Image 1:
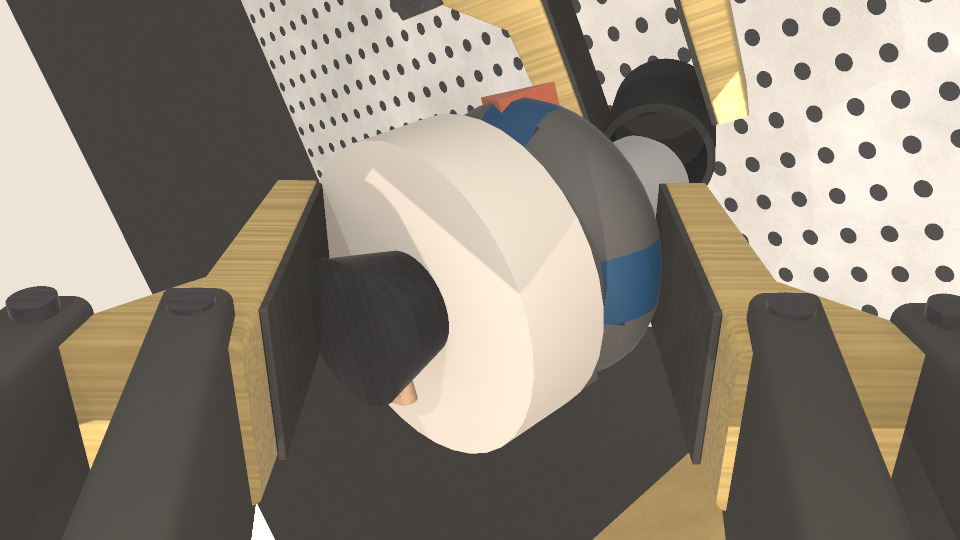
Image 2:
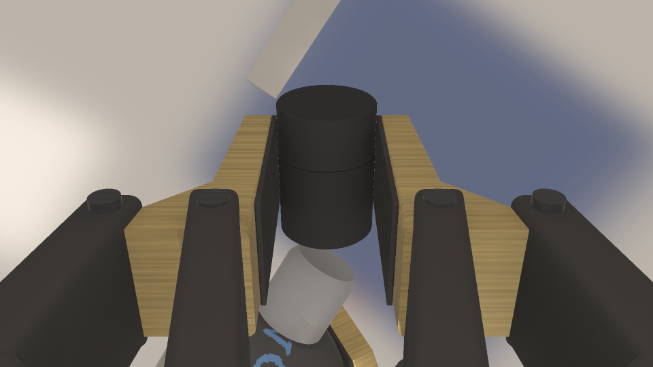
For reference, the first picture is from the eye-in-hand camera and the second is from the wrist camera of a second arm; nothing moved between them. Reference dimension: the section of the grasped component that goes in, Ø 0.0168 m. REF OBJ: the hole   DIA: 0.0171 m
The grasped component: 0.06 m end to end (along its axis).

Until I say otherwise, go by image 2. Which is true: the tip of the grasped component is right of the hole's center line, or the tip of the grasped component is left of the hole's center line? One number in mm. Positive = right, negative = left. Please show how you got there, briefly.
Tip at [326, 261], hole at [326, 224]
Gap along the axis ≈ 9.7 mm
Pushed straight in, it lands at [326, 224]
Its miss has a component of 0.1 px right
Scale that way ≈ 4.64 px/mm
Offset = 0.1 / 4.64 = 0.0 mm
Answer: 0.0
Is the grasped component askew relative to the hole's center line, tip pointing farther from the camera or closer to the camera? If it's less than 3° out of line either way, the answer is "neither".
farther
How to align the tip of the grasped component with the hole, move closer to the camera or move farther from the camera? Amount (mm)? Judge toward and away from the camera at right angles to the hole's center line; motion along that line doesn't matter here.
0.0 mm
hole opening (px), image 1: [655, 160]
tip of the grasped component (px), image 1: [651, 182]
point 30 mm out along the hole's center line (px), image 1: [642, 238]
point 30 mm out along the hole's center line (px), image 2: [326, 330]
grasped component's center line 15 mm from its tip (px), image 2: [293, 312]
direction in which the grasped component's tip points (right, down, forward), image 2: [0.51, -0.82, -0.25]
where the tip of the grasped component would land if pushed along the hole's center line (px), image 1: [655, 160]
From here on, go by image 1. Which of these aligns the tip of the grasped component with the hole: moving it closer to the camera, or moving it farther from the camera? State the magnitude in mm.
0.0 mm
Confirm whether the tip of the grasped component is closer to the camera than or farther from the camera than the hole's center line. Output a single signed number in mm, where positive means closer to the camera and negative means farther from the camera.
0.0
